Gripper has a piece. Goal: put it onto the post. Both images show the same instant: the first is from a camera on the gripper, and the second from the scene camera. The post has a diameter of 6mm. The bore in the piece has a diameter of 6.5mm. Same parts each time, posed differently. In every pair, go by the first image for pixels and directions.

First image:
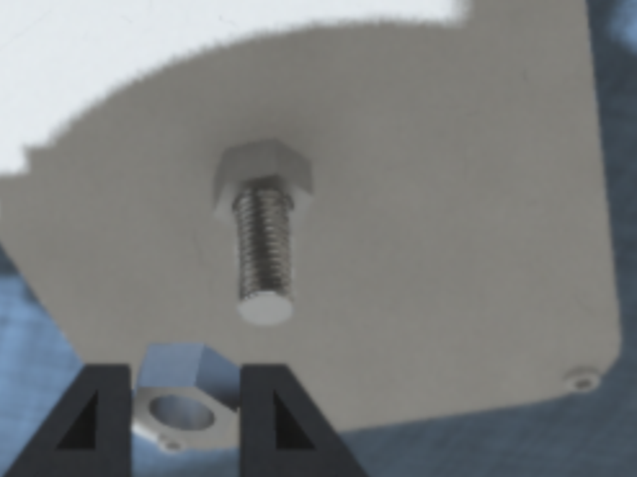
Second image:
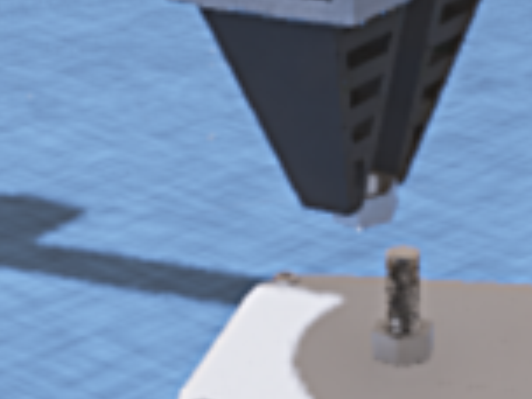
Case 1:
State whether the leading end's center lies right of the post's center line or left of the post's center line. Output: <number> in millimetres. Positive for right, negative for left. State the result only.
-7.6
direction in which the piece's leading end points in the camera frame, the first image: [0.19, -0.85, 0.50]

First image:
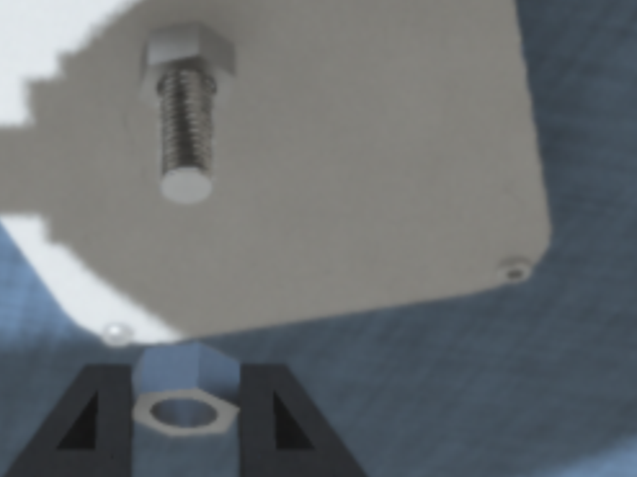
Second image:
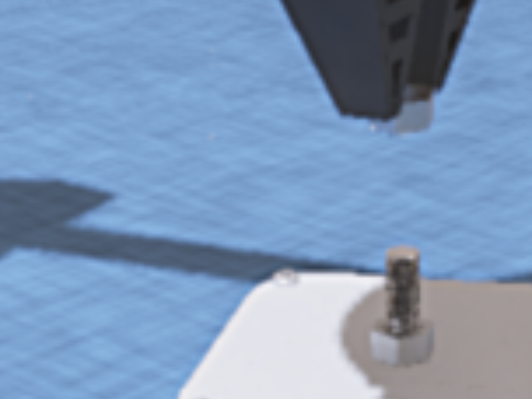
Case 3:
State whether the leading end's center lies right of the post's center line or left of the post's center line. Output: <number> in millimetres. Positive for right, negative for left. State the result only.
0.1
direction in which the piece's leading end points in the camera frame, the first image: [0.06, -0.89, 0.45]
